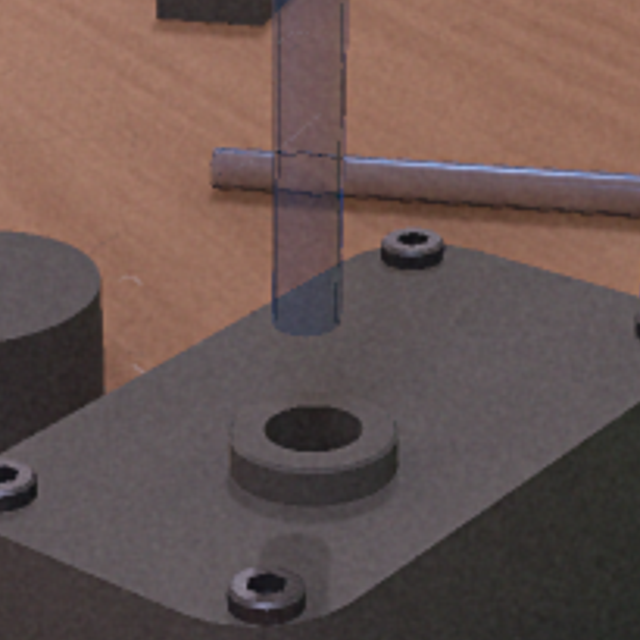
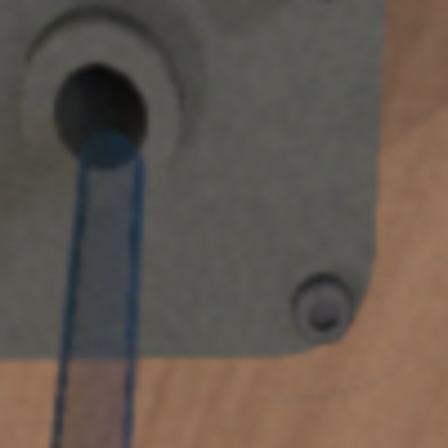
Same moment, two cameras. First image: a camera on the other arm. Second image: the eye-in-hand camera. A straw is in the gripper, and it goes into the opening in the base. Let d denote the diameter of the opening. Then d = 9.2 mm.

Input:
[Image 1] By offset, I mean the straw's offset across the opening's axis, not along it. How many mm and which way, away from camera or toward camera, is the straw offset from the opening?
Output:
1.3 mm toward the camera.
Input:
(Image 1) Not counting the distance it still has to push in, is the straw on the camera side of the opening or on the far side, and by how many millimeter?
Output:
On the camera side, 1.3 mm.
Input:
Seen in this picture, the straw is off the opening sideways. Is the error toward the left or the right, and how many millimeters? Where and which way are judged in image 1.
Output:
Toward the left, 0.8 mm
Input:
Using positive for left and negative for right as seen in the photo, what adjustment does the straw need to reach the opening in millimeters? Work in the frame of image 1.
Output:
-0.8 mm
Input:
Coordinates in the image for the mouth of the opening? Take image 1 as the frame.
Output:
[313, 428]
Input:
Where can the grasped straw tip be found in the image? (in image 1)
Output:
[306, 321]
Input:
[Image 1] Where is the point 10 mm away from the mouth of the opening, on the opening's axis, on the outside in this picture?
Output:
[315, 328]
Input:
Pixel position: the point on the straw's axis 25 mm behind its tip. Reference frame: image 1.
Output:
[310, 42]
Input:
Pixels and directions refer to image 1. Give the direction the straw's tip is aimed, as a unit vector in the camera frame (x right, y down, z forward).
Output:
[0.07, 0.78, 0.62]
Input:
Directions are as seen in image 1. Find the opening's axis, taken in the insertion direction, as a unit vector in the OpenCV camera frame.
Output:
[0.07, 0.79, 0.61]
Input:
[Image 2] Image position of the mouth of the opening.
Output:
[101, 118]
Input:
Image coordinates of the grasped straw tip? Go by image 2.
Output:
[112, 169]
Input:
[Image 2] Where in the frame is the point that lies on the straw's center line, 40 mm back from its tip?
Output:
[94, 402]
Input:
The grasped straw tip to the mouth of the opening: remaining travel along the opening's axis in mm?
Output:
11.4 mm
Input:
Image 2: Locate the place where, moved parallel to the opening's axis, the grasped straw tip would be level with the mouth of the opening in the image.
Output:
[116, 116]
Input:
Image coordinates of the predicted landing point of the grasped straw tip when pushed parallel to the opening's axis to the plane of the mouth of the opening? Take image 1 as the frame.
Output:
[304, 435]
